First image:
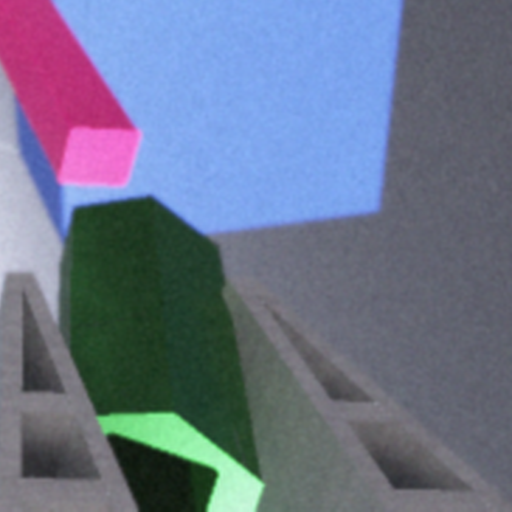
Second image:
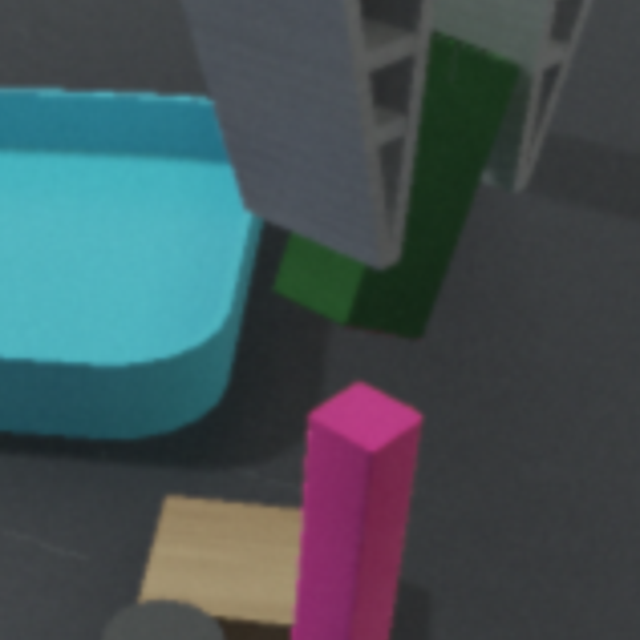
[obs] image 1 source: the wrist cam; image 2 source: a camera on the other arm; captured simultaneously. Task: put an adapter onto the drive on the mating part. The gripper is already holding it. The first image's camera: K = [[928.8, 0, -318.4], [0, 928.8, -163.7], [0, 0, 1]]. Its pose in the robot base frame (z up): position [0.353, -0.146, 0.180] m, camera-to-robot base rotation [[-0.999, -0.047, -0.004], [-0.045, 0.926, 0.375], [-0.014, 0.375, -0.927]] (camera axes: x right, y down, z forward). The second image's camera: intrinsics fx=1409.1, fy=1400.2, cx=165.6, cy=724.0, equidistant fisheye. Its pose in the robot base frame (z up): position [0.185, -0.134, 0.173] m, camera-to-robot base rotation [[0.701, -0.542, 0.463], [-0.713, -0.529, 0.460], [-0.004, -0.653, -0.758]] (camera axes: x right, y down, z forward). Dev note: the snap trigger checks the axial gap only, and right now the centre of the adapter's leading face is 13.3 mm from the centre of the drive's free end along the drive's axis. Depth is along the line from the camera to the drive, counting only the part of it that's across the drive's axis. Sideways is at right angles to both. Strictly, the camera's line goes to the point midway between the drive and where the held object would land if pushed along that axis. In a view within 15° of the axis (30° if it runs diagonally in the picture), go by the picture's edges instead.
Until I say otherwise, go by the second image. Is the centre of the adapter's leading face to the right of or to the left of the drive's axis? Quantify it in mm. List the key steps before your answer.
Leading end at (349, 306), drive at (366, 416)
Gap along the axis ≈ 13.3 mm
Pushed straight on, it lands at (340, 402)
Its miss has a component of 26.4 px left
Scale that way ≈ 8.72 px/mm
Offset = 26.4 / 8.72 = 3.0 mm
So: 3.0 mm left
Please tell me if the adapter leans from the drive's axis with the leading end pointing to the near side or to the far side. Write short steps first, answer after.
If it were straight, the adapter would be seen about 58° from end-on
It's seen about 76° from end-on
Its back end leans 76 - 58 = 18° to the far side, so its leading end points to the near side
So: Near side
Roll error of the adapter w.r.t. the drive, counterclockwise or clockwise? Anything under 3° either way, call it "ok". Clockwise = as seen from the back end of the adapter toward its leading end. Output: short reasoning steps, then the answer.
Across its leading end, its midline runs from (286, 274) to (416, 340)
Matched to the drive, that would run from (287, 274) to (415, 340)
So it's rolled about 1° counterclockwise
So: ok
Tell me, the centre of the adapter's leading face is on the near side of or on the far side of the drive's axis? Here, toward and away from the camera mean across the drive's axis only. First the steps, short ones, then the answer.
The second image: leading end at (349, 306), drive at (366, 416)
The first image: leading end at (136, 253), drive at (99, 157)
Let g be the gap along the axis, d the offset away from the second image's camera, and s the offset to the right in the second image
s ≈ -3.0 mm
In the second image it looks 12.0 mm out along the axis: 0.81 g + 0.59 d + 0.01 s = 12.0
In the first image it looks -2.0 mm across the axis (right is positive): -1.0 d - 0.01 s = -2.0
Solving: g = 13.4 mm, d = 2.0 mm
So: Far side
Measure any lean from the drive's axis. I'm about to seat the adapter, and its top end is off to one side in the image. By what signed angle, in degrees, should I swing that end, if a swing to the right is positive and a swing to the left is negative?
-13°
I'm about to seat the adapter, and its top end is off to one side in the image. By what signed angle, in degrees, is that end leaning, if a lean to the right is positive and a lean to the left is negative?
13°
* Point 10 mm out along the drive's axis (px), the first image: (130, 211)
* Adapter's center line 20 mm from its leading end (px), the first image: (145, 384)
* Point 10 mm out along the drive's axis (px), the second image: (373, 344)
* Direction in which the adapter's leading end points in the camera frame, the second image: [-0.27, 0.80, 0.54]
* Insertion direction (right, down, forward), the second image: [0.00, 0.65, 0.76]
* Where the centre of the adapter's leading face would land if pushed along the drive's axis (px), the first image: (94, 178)
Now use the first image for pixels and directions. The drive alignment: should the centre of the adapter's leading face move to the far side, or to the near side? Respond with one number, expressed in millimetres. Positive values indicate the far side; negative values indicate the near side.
-3.1
